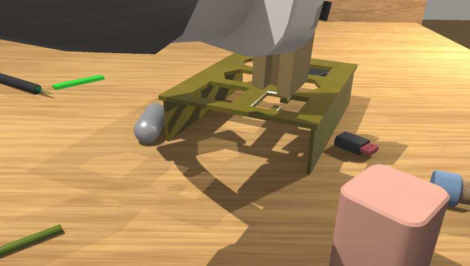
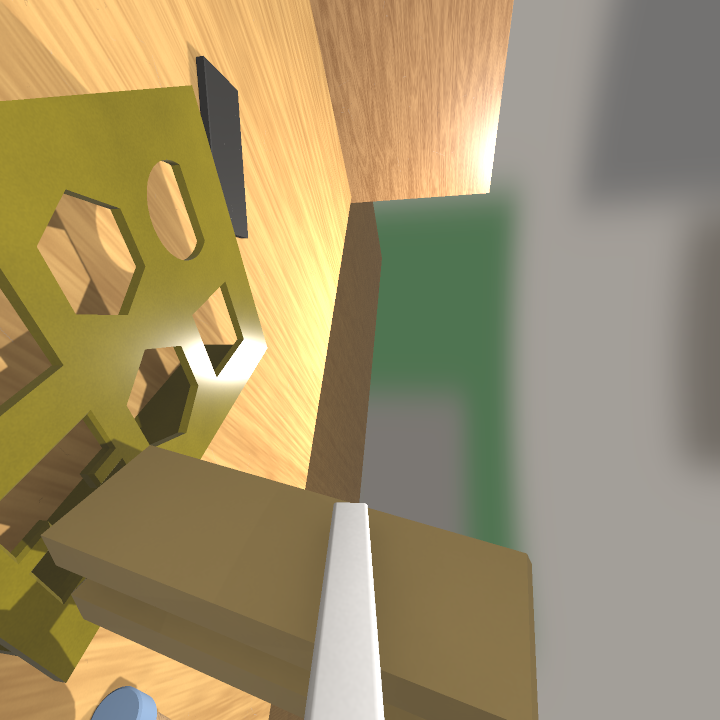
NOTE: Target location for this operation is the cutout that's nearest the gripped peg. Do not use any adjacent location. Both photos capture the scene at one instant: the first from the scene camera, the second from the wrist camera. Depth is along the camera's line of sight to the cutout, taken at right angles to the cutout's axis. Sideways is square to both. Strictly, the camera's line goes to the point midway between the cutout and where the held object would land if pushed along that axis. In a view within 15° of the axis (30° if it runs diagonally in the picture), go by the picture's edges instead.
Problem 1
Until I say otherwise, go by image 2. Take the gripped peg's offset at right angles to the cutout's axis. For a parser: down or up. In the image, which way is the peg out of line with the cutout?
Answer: down

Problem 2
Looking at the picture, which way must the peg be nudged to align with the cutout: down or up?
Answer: Up

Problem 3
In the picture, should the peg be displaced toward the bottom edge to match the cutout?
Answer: No

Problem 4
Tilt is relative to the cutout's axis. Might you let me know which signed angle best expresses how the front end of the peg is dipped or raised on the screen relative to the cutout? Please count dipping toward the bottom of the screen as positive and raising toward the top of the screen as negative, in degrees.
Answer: -11°

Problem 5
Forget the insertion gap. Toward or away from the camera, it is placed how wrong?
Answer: Too much toward the camera

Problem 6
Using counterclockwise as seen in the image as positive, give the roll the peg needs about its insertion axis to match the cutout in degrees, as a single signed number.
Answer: 8
